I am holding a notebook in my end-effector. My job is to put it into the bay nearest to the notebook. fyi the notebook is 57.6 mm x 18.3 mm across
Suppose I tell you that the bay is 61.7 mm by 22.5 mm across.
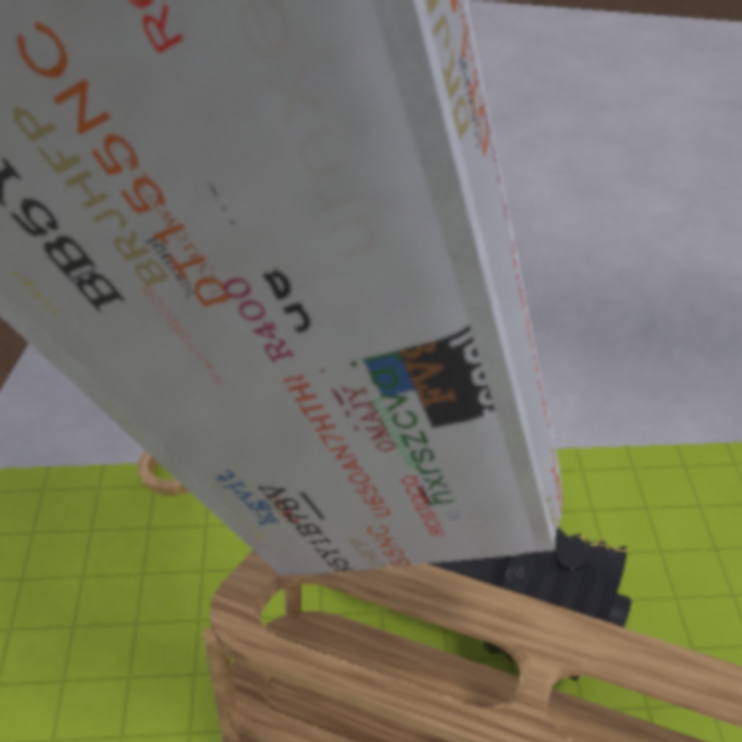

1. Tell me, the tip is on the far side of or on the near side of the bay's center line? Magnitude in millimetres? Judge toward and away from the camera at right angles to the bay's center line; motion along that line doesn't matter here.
3 mm to the far side

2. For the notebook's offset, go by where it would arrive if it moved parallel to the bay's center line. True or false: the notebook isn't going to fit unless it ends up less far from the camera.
True

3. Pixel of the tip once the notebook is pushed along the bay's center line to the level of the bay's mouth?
[395, 624]

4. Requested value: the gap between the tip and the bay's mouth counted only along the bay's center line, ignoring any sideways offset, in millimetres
26

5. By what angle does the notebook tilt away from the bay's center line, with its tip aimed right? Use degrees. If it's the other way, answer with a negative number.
26

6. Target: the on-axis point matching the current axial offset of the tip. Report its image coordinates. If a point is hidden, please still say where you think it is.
[406, 535]

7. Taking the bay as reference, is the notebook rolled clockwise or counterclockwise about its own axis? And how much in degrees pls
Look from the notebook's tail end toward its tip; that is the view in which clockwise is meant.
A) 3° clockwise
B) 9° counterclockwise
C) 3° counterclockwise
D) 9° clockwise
B

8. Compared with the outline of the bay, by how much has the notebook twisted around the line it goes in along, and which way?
Anticlockwise, 9°.

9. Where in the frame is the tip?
[411, 526]

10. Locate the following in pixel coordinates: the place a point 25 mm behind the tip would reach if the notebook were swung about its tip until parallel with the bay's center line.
[432, 393]

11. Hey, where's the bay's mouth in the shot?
[391, 633]

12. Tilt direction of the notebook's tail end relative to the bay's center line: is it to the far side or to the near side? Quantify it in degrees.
24° to the near side

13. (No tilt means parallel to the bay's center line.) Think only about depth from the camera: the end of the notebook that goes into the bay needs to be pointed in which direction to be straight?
Toward the camera

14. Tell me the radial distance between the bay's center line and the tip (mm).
3
